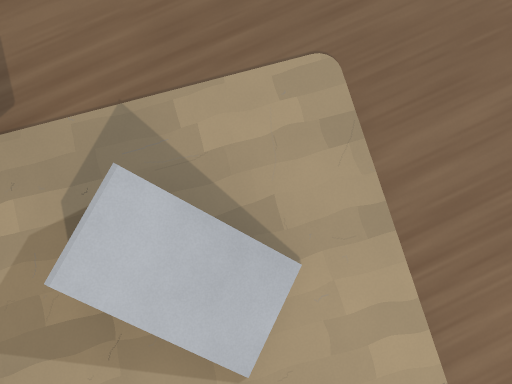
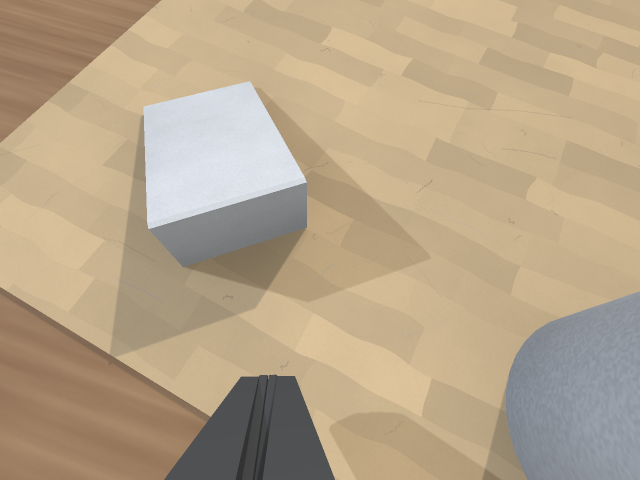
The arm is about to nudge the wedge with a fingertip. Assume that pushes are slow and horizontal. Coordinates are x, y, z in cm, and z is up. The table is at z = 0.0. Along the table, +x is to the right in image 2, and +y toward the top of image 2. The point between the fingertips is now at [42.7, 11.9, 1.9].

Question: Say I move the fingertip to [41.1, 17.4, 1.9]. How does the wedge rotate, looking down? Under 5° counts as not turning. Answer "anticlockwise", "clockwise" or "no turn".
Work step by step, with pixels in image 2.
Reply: The push goes from [269, 387] to [228, 203].
In image 2, it goes mostly up.
The center of mass is at [221, 170]. Projected to the push's height, it's at [216, 157].
The push's line passes through the center of mass.
Pushing up, through the center of mass, slides it with almost no turn.
Answer: no turn

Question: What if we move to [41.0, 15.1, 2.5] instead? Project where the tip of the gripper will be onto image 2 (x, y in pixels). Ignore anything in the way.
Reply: [215, 263]
